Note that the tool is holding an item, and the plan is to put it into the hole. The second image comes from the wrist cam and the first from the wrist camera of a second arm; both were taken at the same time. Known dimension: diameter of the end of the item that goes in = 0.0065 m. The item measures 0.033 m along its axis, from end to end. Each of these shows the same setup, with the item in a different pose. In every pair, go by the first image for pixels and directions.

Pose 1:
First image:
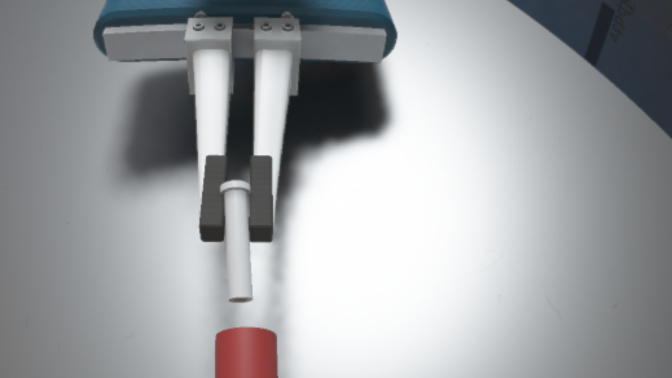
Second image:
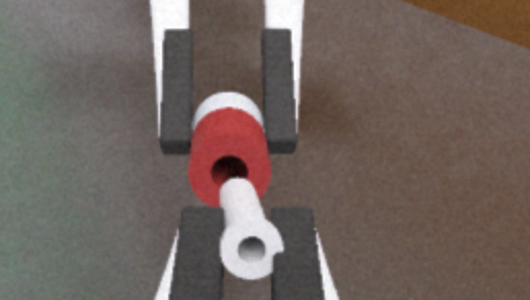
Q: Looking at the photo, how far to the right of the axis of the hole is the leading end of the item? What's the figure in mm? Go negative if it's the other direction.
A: -1.3
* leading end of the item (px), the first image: (240, 300)

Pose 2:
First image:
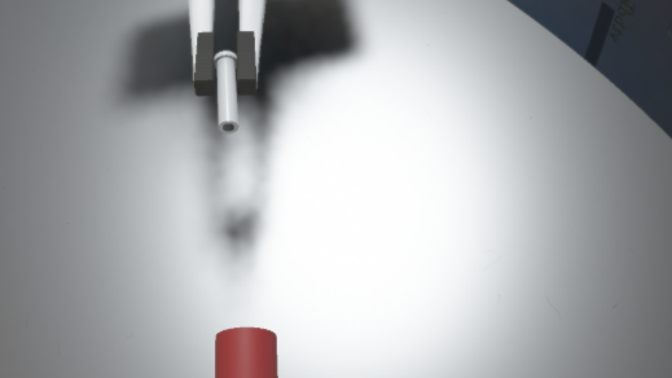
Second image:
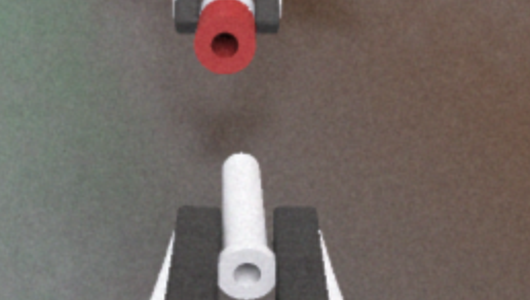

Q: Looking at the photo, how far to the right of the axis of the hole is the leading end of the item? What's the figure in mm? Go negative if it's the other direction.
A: -4.7
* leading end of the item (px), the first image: (228, 127)
